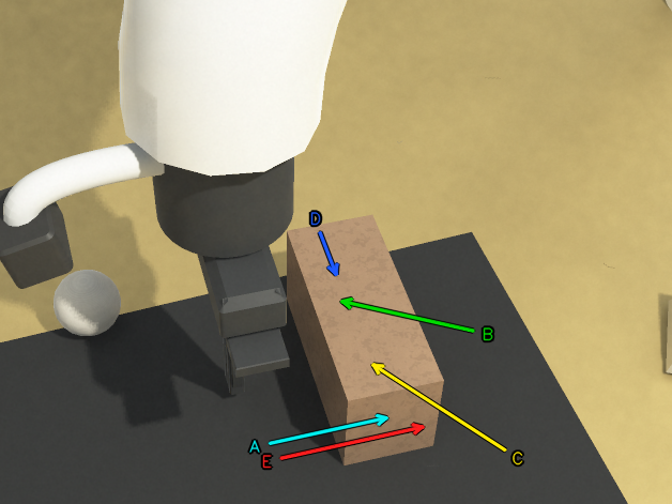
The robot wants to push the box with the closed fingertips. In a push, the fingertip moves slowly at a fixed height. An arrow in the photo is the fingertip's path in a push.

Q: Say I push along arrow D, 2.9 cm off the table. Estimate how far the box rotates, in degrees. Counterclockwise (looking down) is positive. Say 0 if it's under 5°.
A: 0
